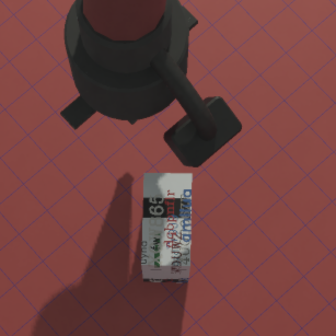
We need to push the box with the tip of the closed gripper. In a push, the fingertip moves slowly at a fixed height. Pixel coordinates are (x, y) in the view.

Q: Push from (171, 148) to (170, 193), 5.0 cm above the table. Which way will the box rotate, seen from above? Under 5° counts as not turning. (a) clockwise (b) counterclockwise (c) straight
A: c
